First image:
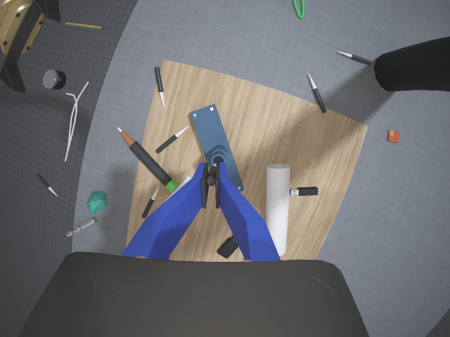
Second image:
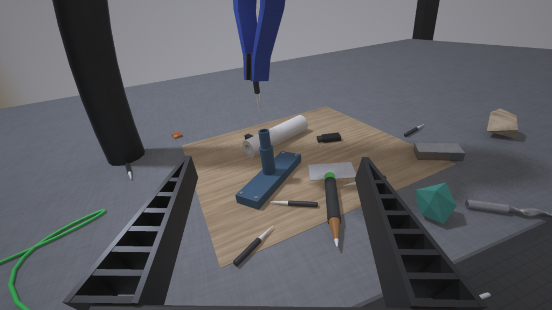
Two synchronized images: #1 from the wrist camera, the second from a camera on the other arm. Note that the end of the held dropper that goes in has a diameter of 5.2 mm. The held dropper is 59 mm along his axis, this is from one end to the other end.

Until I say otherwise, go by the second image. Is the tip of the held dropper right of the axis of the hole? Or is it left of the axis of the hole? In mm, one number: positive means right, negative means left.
-1
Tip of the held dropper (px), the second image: (260, 111)
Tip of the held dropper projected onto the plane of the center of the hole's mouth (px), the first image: (216, 158)
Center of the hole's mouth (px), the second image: (263, 130)
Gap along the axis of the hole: 27 mm
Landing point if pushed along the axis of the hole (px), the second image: (262, 131)
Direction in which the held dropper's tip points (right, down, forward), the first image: [0.00, -0.22, 0.97]
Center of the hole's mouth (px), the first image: (218, 161)
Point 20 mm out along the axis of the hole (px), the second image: (261, 116)

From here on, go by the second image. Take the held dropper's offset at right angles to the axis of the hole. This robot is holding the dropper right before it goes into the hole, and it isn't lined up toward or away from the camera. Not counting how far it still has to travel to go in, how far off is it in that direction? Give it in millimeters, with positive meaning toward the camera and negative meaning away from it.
+3 mm

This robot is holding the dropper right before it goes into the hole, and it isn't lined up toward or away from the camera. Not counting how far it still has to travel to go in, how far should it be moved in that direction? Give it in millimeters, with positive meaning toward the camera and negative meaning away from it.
-3 mm
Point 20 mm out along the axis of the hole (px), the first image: (217, 165)
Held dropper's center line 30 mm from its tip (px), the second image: (256, 87)
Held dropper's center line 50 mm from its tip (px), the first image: (211, 178)
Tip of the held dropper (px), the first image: (215, 163)

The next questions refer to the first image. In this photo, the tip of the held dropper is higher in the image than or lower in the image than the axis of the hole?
Higher

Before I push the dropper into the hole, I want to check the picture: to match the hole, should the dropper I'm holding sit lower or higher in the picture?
lower
